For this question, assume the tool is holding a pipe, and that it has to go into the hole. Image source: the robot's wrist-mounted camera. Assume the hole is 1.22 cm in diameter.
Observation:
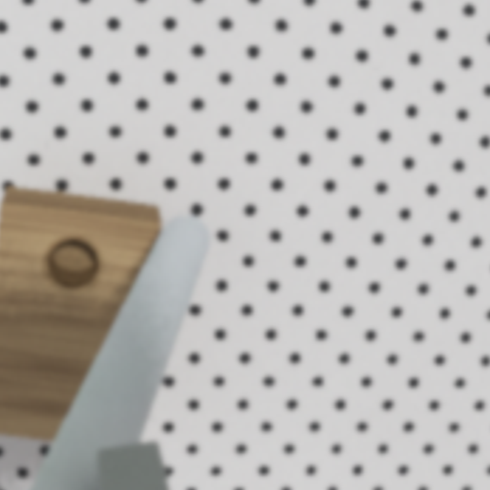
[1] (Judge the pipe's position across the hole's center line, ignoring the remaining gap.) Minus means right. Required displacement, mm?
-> 26.3 mm

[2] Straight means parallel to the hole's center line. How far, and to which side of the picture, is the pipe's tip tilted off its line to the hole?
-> 10° to the right

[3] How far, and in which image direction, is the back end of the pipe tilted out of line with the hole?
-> 10° to the left

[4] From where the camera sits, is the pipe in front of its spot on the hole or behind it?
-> in front

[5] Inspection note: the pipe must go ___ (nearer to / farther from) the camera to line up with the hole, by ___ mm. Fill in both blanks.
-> Farther from, 7.9 mm
